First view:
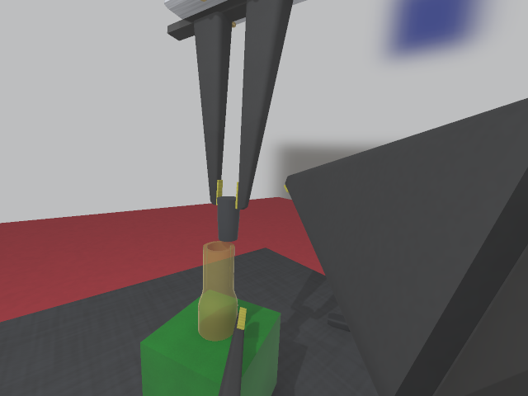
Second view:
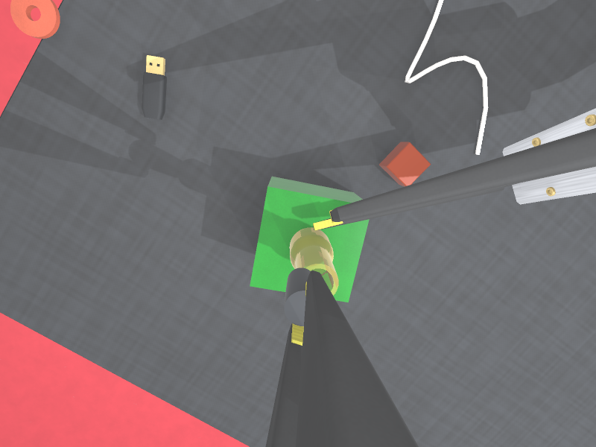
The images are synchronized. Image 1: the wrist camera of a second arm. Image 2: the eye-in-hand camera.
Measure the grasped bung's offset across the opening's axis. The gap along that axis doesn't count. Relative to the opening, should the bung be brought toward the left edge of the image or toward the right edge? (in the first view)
It should be brought toward the left edge.
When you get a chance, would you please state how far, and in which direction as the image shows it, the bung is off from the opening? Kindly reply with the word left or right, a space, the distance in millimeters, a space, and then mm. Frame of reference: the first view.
right 6.0 mm
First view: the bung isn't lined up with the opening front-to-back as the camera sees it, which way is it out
back, away from the camera
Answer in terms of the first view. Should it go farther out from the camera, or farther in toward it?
Farther in toward the camera, 6.7 mm.
